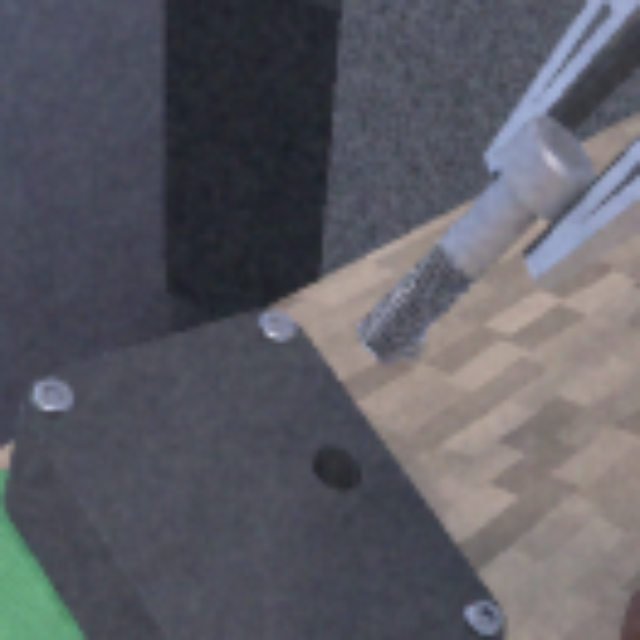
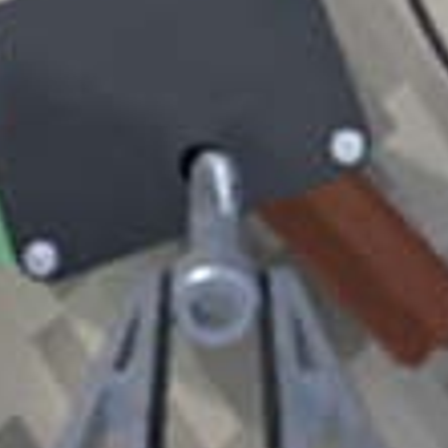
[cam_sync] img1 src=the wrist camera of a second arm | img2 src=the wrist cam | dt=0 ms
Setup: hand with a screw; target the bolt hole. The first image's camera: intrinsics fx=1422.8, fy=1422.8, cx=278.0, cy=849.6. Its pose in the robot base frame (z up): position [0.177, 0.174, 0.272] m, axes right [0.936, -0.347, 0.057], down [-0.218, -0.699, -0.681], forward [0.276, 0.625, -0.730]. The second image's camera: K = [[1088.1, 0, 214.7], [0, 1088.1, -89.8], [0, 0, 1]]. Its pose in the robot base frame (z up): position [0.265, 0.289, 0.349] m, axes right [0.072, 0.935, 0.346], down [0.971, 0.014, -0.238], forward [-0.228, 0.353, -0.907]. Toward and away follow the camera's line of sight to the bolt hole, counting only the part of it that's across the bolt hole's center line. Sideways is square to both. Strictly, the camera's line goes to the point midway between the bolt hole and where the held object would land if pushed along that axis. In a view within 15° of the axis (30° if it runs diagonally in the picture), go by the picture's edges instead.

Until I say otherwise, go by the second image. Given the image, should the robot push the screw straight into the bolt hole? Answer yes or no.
No. Swing the screw's back end 21° up in the image, pivoting on its tip. Shift the screw 3 mm left and 2 mm down in the image. Then guide it straight in.

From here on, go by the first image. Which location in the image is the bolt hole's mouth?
[336, 468]

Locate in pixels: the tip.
[376, 343]

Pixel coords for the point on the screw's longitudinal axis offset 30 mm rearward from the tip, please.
[519, 196]

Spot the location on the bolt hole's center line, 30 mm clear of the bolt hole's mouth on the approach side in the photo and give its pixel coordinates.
[403, 340]

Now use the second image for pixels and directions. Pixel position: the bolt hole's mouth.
[200, 165]

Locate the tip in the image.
[215, 173]

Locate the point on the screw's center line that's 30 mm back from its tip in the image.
[215, 274]

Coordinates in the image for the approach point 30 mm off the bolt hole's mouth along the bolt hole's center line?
[194, 186]

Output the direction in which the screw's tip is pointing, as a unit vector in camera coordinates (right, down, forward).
[0.00, -0.25, 0.97]

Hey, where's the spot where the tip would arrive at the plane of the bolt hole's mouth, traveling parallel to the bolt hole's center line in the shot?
[218, 156]

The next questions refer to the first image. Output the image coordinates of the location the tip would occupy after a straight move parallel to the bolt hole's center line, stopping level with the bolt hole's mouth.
[322, 451]
